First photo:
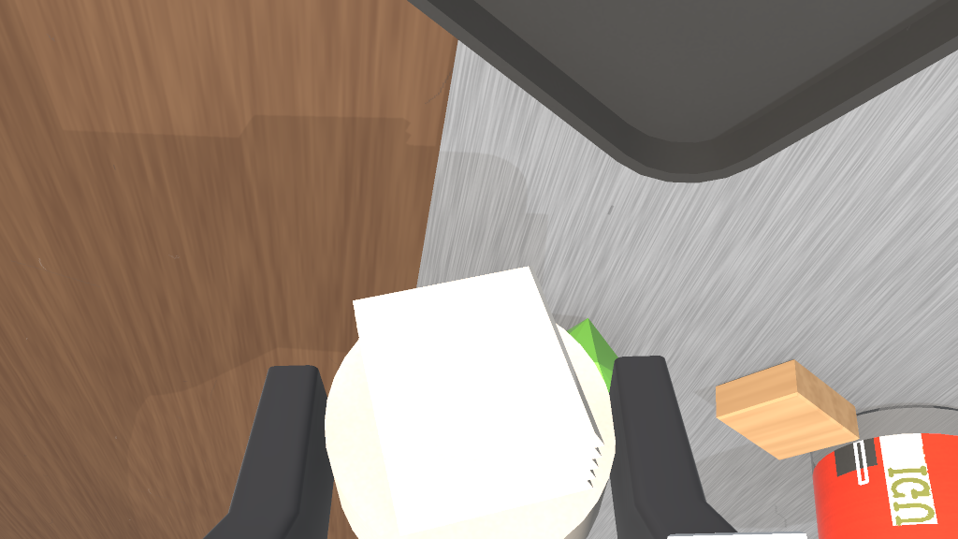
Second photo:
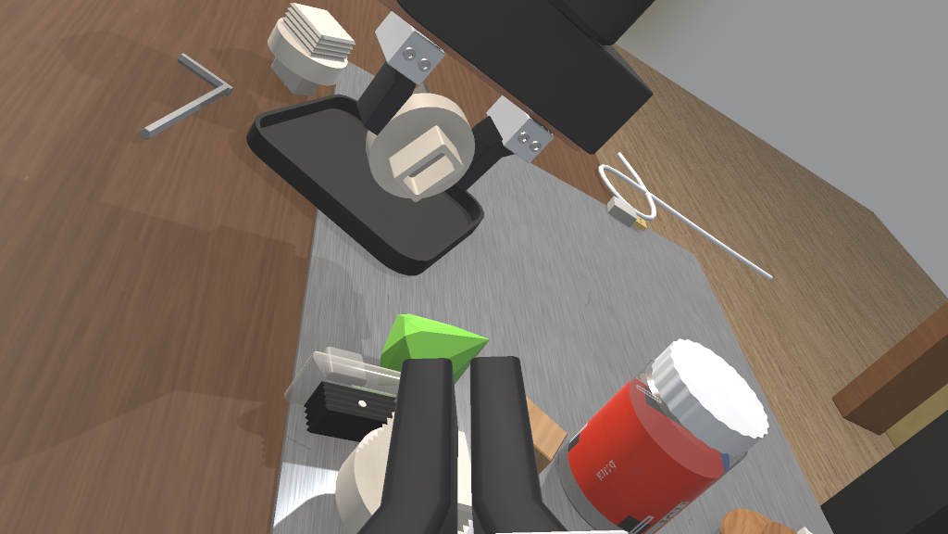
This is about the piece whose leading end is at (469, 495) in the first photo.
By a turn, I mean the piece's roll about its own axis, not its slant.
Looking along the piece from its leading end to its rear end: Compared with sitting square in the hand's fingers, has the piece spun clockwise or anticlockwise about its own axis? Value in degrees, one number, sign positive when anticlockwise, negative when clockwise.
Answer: -14
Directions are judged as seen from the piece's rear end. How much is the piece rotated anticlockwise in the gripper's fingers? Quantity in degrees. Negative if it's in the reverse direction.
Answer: +14
